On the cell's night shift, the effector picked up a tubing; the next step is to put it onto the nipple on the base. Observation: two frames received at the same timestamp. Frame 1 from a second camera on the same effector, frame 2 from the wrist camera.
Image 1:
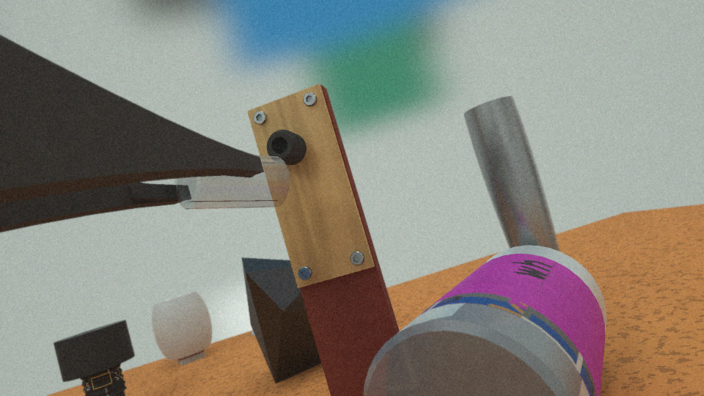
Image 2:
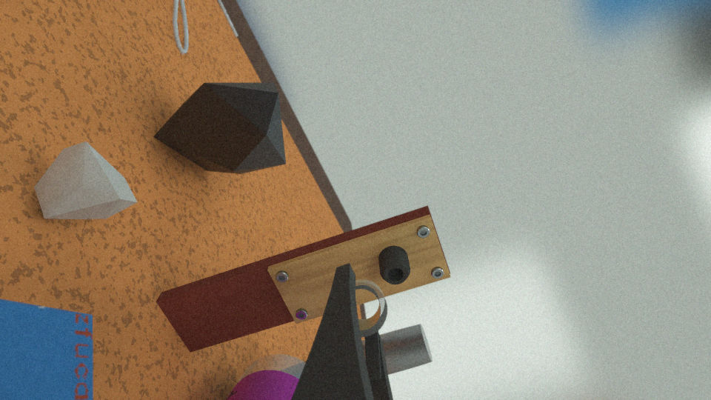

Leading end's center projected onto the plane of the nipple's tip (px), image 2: [361, 283]
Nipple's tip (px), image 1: [279, 145]

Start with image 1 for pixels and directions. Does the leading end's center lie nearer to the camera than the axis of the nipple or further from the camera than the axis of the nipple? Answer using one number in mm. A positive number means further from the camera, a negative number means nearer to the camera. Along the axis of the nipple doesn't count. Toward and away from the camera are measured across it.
-7

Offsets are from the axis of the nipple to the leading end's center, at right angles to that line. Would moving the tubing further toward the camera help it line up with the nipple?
No
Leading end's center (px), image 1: [275, 181]
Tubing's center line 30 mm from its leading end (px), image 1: [201, 180]
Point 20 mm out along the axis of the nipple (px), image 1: [259, 139]
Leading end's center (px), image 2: [362, 302]

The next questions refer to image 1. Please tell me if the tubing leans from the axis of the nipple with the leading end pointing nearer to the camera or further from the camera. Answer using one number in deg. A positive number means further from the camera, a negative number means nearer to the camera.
-32

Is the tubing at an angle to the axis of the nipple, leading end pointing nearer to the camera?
Yes

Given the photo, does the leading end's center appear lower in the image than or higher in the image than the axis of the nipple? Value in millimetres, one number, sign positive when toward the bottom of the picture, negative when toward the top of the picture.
15

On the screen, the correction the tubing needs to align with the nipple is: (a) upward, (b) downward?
(a) upward
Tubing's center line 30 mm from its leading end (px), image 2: [360, 308]
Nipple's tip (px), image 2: [395, 274]
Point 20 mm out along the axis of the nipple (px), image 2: [399, 301]

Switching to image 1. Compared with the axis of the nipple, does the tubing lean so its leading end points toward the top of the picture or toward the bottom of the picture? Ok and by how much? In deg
Up, 8°

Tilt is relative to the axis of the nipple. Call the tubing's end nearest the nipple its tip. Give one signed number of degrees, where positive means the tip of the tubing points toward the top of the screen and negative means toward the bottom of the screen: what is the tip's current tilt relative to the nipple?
8
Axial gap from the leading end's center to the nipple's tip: 14 mm
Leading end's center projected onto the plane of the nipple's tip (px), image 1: [288, 183]
